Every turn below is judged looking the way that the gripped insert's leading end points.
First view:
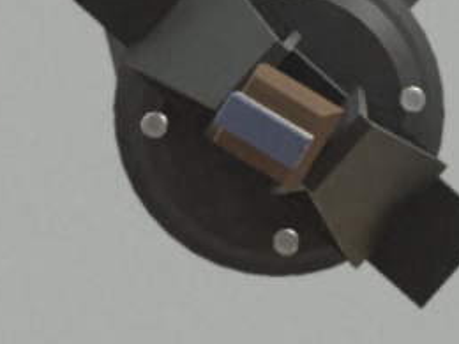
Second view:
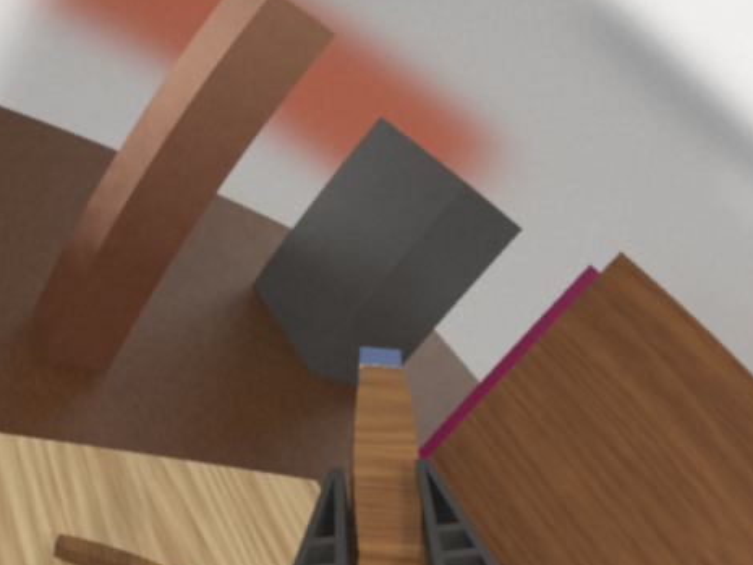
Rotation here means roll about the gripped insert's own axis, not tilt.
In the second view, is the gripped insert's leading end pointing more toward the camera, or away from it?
Away
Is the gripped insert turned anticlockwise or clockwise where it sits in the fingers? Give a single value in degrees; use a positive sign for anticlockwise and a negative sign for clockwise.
-10.6
